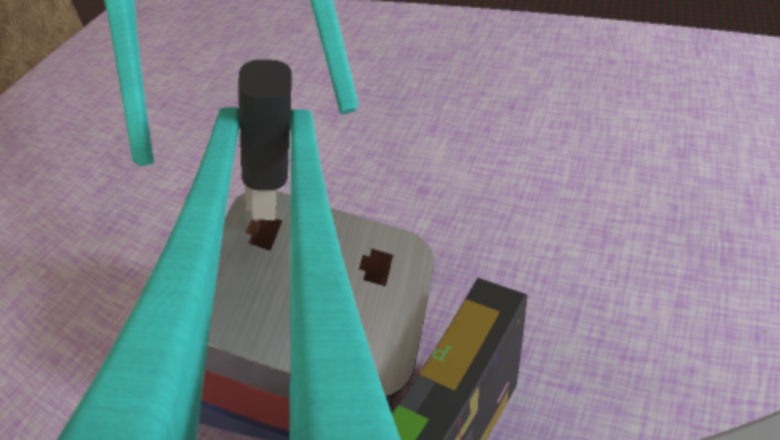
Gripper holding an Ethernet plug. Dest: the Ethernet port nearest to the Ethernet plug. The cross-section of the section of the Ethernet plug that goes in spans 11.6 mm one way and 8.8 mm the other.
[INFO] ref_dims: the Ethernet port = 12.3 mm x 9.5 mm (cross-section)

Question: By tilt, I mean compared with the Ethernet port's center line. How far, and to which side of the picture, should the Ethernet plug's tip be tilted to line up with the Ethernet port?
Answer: 5° to the left
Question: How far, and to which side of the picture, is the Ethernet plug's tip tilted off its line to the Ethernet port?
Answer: 5° to the right
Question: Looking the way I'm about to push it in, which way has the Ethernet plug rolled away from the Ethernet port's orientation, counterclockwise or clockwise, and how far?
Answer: Counterclockwise, 17°.
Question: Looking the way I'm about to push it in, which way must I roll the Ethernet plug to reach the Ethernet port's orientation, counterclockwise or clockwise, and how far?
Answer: Clockwise, 17°.
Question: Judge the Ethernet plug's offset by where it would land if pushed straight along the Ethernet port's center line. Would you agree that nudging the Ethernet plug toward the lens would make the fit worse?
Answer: No
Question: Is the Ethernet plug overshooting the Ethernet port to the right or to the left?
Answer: left
